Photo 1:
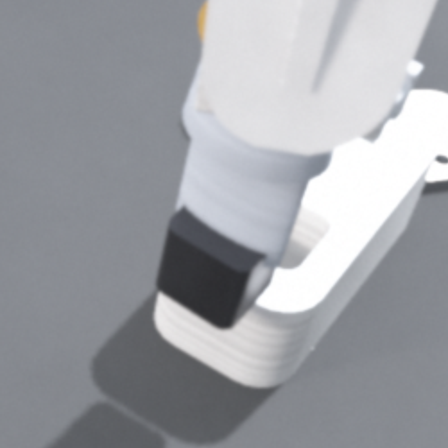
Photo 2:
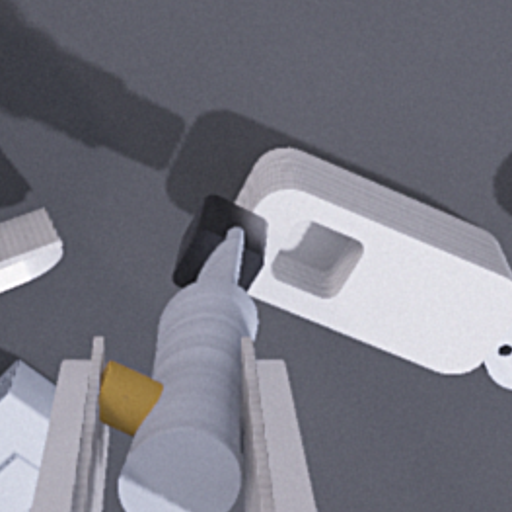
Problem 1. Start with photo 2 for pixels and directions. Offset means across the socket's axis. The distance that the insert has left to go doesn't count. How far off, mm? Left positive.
19 mm
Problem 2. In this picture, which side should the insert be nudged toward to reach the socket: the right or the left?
It should be nudged toward the right.
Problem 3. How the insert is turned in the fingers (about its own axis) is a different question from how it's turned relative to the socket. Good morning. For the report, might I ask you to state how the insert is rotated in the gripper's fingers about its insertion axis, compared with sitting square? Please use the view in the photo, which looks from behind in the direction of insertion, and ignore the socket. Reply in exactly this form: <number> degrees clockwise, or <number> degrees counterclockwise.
25 degrees clockwise
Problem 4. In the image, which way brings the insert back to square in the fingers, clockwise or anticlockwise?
anticlockwise
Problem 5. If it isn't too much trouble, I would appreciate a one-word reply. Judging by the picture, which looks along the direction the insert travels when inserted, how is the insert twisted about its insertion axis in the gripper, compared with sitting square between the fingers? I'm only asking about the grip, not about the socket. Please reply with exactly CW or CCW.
CW
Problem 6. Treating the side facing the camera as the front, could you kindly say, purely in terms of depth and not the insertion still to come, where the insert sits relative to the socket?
In front of it
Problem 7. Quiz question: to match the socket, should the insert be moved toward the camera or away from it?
Away from it
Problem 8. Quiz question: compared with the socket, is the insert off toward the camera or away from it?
Toward it
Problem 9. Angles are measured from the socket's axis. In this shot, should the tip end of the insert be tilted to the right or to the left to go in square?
It should be tilted to the left.
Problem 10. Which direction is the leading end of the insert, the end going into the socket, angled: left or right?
right
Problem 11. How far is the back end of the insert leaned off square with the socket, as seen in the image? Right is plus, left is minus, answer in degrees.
-4°
